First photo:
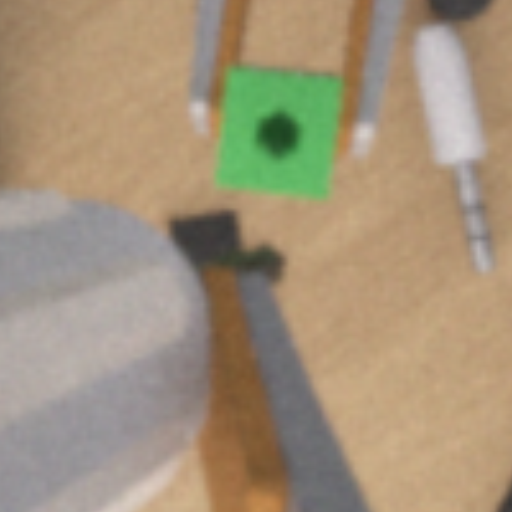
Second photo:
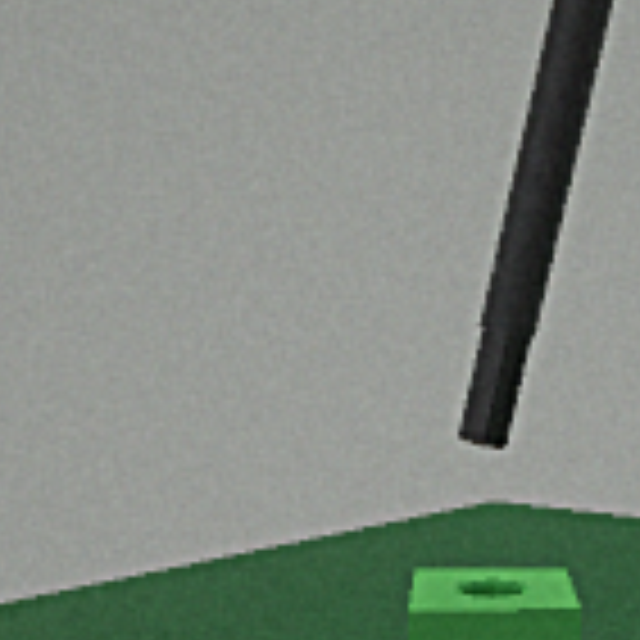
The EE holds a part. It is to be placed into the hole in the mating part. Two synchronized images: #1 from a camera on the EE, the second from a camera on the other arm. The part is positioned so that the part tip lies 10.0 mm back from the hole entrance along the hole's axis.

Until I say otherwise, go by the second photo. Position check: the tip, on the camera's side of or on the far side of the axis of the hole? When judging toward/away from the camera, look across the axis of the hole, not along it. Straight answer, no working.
Far side
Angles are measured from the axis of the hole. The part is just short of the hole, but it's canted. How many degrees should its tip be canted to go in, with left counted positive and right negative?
-13°
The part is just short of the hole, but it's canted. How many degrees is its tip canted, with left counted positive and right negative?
+13°
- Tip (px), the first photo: [265, 265]
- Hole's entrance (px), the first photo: [277, 133]
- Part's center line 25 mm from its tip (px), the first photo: [190, 297]
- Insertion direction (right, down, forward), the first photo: [0.23, -0.05, 0.97]
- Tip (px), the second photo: [481, 443]
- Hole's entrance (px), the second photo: [492, 588]
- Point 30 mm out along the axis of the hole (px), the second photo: [489, 199]
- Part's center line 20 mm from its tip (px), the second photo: [533, 217]
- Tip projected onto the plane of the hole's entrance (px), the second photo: [482, 554]
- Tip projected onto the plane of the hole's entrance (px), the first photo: [269, 250]
